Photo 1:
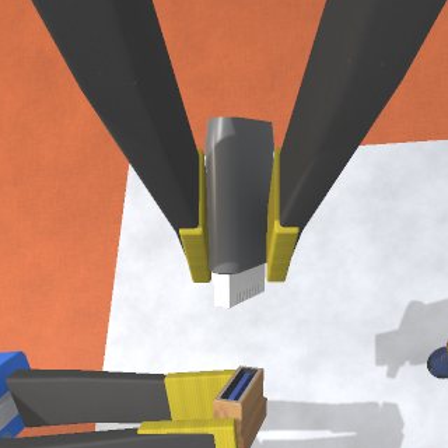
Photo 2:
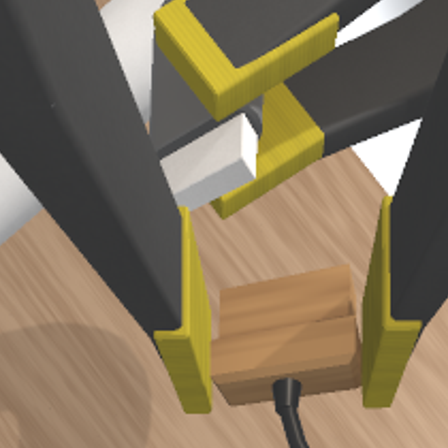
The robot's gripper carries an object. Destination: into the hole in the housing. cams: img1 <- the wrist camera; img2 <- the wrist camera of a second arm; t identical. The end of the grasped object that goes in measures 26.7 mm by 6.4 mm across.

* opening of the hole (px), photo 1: (240, 383)
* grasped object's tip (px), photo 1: (240, 298)
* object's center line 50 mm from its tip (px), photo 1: (241, 134)
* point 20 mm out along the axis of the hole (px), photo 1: (240, 330)
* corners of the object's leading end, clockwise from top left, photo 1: (214, 306), (250, 289), (264, 291), (229, 308)
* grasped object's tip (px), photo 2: (202, 193)
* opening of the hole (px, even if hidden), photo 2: (288, 290)
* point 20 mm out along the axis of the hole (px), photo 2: (289, 213)
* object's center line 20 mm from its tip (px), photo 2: (204, 118)
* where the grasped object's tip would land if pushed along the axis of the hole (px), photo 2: (199, 289)
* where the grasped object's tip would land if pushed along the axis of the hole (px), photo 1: (240, 360)
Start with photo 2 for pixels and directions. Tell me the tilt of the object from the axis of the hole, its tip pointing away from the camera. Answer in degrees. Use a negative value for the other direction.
0
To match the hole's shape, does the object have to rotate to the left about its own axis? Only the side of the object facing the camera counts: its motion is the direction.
no
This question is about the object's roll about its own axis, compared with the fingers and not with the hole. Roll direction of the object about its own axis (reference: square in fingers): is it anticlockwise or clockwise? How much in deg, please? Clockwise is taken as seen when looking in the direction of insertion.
clockwise, 31°
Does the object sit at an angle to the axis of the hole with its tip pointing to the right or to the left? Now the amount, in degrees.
0°
